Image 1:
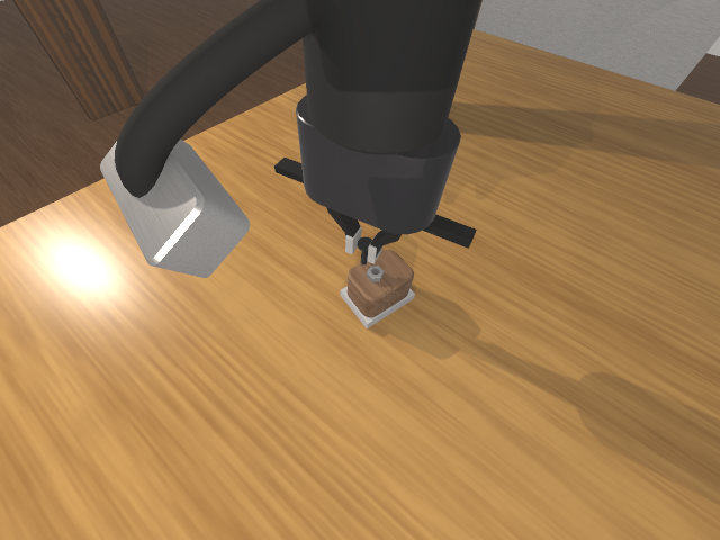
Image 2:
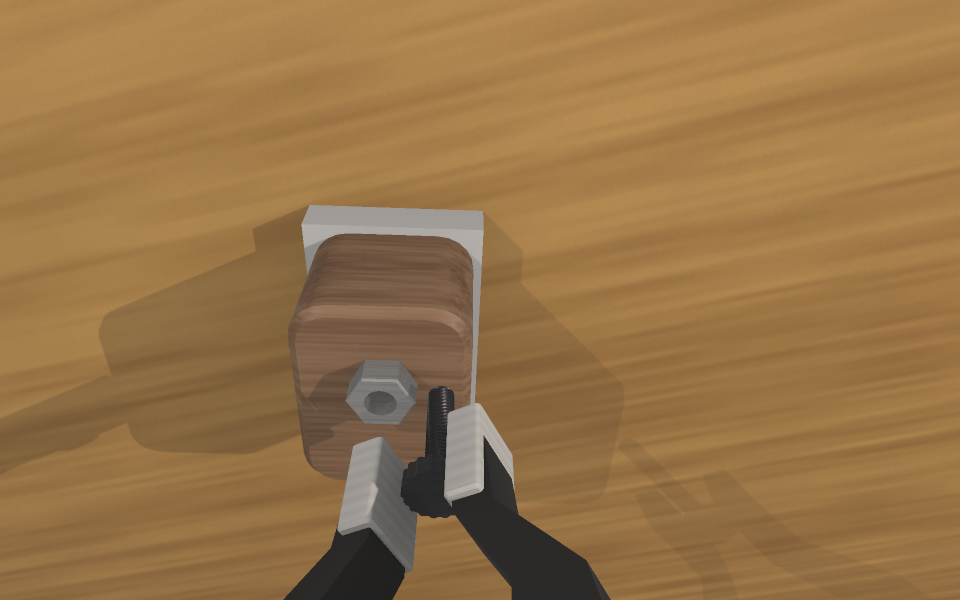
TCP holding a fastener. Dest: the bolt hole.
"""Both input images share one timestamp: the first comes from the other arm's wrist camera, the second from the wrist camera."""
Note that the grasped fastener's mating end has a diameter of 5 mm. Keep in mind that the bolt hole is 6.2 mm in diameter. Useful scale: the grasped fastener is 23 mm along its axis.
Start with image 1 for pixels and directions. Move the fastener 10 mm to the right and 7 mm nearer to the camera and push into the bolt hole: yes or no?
Yes. It's already straight, so go ahead.
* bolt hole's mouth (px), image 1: (375, 271)
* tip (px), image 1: (363, 262)
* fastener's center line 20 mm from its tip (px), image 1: (365, 245)
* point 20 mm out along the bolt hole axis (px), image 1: (378, 255)
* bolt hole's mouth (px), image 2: (380, 403)
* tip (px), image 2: (441, 395)
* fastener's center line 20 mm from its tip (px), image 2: (438, 479)
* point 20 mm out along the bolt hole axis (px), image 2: (366, 486)
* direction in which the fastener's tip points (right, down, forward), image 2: [-0.02, -0.58, 0.81]
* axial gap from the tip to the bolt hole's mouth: 0 mm
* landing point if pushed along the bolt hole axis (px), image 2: (441, 394)
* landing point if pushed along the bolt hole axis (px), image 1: (363, 263)
